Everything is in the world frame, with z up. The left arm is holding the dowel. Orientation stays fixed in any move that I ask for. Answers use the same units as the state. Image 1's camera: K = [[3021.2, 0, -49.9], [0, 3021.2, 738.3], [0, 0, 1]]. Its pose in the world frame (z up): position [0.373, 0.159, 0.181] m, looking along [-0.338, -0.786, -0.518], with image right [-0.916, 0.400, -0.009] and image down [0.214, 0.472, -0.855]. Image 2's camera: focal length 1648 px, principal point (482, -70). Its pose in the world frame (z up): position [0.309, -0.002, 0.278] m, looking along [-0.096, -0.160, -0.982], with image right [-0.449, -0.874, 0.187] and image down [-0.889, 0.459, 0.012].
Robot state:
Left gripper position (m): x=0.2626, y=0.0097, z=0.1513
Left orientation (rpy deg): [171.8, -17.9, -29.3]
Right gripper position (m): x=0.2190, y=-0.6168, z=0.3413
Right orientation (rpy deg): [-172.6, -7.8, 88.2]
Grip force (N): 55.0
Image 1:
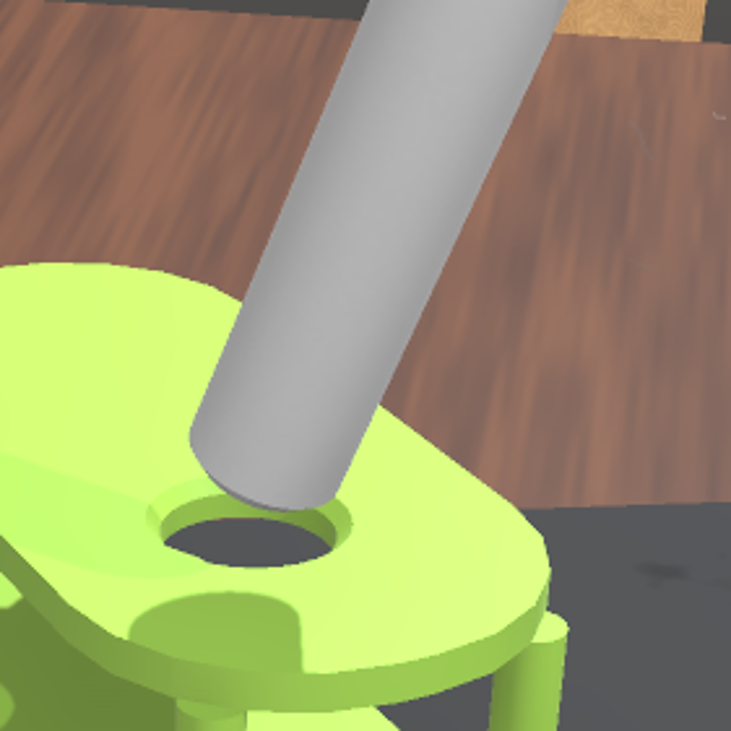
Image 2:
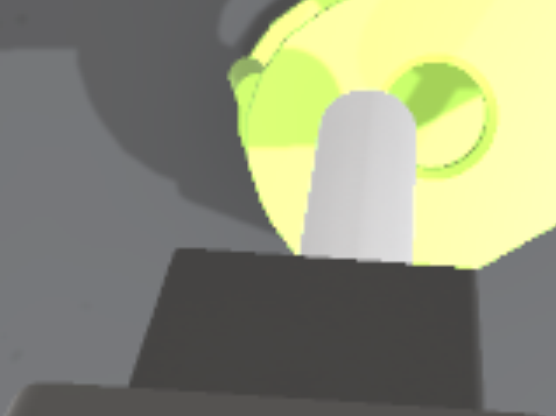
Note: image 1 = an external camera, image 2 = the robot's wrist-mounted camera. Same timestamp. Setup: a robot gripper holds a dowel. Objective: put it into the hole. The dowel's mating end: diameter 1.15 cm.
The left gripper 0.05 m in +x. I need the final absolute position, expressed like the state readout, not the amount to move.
x=0.3126, y=0.0097, z=0.1513

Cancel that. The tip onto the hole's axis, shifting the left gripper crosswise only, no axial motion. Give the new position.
x=0.2583, y=0.0012, z=0.1513
